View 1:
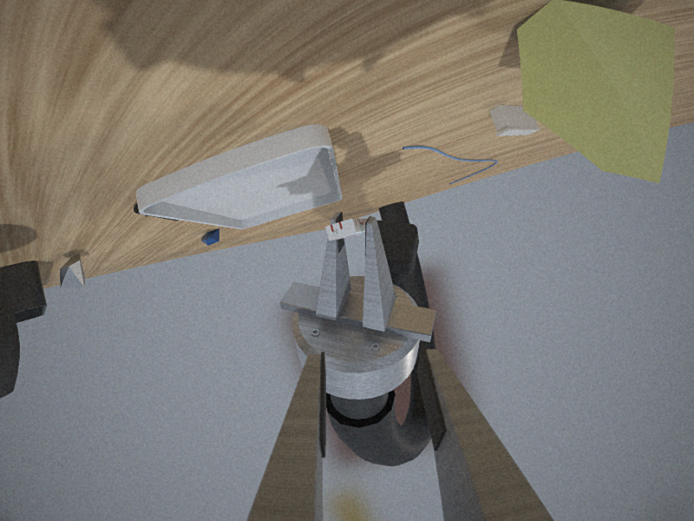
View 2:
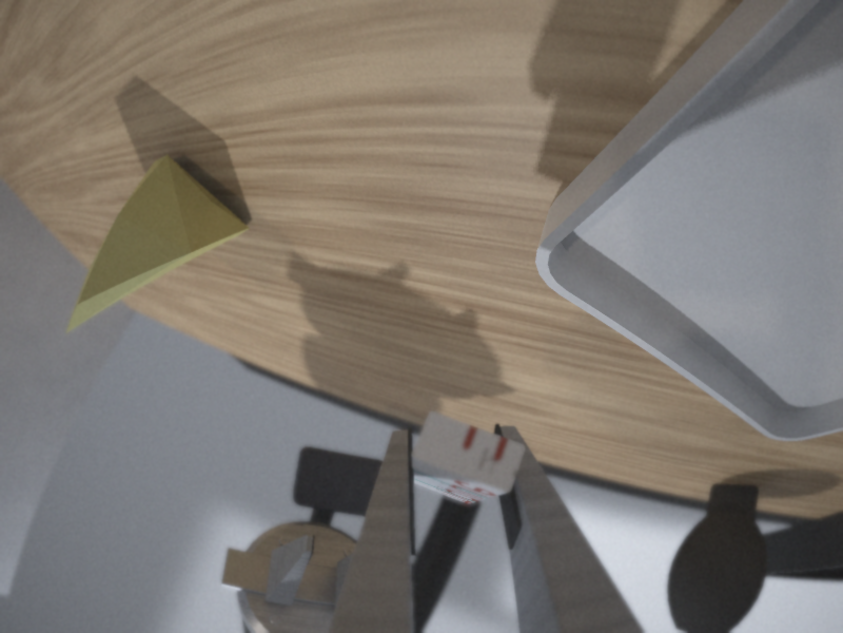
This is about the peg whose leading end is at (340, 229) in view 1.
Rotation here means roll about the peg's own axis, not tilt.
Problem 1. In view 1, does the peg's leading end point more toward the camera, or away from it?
toward
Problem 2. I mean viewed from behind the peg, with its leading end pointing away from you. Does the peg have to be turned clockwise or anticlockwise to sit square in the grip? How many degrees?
24° anticlockwise
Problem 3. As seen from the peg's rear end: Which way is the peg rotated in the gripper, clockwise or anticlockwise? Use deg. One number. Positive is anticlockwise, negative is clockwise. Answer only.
-24
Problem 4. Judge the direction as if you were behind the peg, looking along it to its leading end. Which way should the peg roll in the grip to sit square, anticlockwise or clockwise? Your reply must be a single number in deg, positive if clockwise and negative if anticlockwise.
-24
